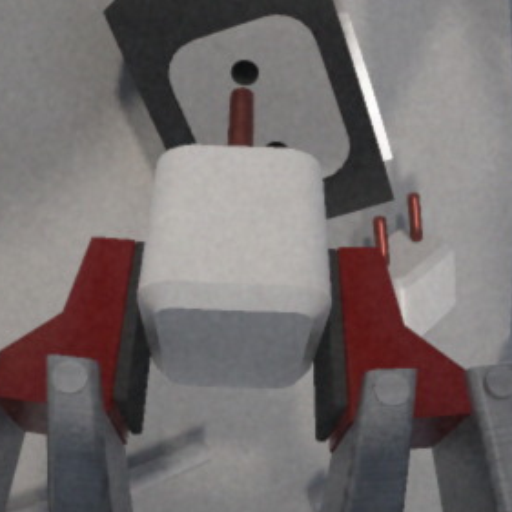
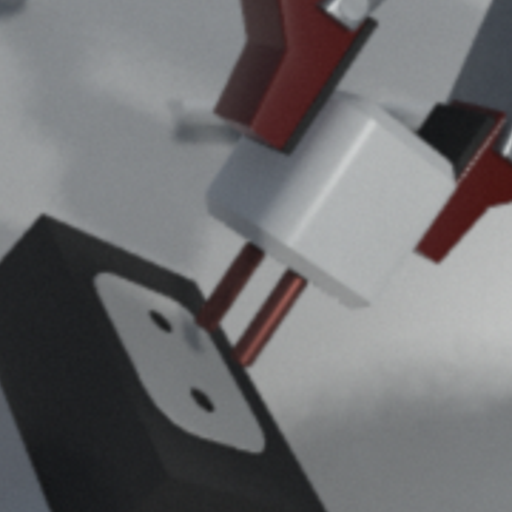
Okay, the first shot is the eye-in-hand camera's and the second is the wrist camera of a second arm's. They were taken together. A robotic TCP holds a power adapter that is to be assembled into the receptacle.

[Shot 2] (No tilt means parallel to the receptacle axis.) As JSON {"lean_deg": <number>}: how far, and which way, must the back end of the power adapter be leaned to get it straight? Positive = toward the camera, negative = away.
{"lean_deg": 16}

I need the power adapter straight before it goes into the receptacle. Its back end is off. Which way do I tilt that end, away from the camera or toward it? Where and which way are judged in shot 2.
Toward the camera.

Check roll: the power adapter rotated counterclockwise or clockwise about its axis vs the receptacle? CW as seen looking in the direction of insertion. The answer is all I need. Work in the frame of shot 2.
clockwise

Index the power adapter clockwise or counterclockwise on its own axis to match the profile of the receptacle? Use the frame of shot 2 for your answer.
counterclockwise

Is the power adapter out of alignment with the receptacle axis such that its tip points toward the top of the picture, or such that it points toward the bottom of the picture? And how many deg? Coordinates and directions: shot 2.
11° down

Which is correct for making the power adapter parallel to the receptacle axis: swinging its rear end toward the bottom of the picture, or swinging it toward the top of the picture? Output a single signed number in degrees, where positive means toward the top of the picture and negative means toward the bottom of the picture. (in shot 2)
-11

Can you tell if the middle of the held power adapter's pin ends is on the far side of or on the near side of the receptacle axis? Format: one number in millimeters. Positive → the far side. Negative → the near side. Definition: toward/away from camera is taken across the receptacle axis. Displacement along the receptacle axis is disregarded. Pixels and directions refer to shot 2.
2.4

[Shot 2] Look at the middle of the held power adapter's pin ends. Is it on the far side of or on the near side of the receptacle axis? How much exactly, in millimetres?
2.4 mm to the far side
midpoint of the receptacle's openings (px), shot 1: (261, 114)
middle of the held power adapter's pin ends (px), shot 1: (240, 130)
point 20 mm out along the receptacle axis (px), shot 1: (257, 164)
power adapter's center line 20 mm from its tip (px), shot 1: (237, 214)
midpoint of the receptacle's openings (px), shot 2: (181, 359)
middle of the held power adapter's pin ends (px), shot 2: (219, 344)
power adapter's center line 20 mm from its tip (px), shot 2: (284, 248)
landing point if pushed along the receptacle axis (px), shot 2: (196, 367)
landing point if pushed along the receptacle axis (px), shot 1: (242, 116)
